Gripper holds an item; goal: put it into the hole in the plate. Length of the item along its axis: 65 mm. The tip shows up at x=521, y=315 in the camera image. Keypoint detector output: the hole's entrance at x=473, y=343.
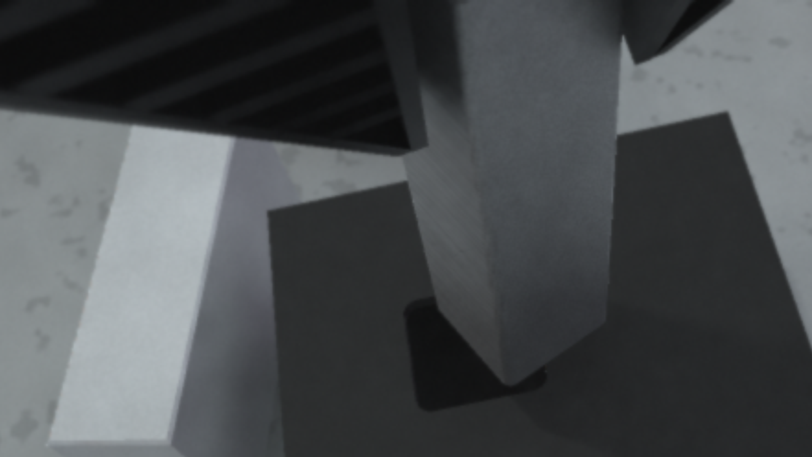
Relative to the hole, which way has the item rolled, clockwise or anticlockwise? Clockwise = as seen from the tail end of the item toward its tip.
Anticlockwise

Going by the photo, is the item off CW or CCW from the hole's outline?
It's off 27° CCW.

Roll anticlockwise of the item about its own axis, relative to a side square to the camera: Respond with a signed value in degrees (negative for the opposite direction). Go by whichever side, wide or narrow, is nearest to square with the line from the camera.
33

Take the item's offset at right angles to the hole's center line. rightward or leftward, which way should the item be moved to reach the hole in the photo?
leftward

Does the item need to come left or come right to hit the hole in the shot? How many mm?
Left, 8.3 mm
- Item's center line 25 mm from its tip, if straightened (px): x=500, y=206

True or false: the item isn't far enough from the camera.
True

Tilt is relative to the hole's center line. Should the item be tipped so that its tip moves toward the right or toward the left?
Its tip should move toward the right.

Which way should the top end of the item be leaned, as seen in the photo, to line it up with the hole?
Left
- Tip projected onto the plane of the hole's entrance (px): x=527, y=347
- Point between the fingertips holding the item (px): x=506, y=39
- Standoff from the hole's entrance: 9.3 mm
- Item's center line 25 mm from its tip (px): x=511, y=204
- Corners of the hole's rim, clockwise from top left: x=401, y=302, x=526, y=276, x=549, y=387, x=417, y=414
